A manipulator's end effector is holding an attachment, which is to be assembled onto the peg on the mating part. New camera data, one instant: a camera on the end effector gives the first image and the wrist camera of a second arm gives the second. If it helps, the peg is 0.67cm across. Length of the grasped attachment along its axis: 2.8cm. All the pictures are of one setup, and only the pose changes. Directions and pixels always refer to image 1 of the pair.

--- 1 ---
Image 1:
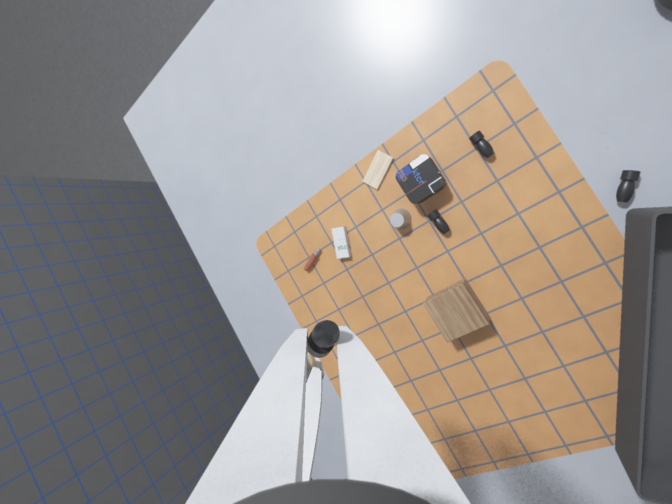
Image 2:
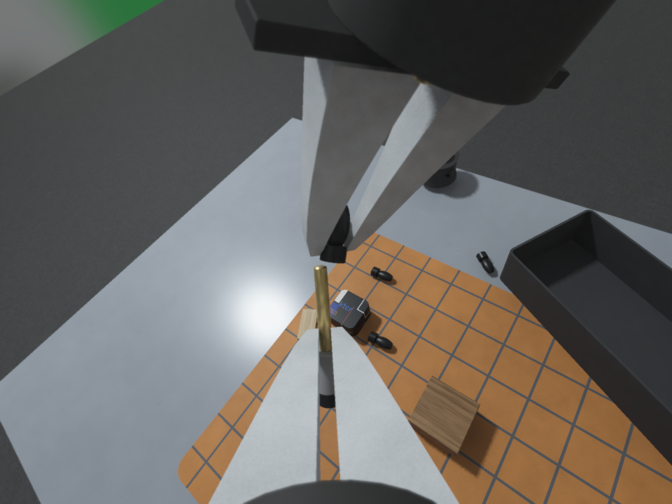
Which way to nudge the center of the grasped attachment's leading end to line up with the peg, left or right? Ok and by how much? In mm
6.6 mm left
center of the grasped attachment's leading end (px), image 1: [319, 344]
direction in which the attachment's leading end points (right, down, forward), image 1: [-0.21, 0.50, 0.84]
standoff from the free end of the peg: 1.4 mm

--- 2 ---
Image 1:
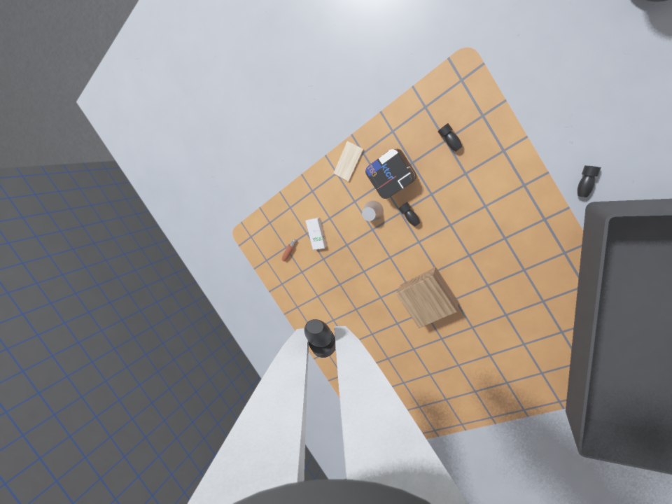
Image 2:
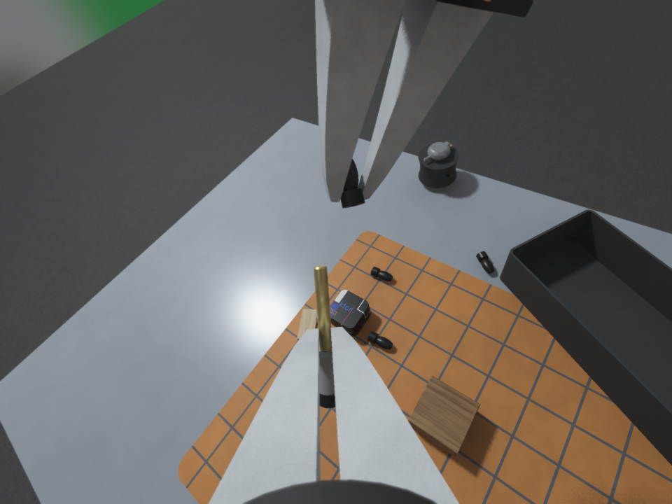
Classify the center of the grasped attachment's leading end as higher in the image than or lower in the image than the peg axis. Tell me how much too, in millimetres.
20.3 mm higher
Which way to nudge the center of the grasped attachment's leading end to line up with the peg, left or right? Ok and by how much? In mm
27.9 mm left
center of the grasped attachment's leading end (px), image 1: [323, 344]
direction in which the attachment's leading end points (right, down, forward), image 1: [0.11, 0.52, 0.85]
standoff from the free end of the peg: 27.2 mm
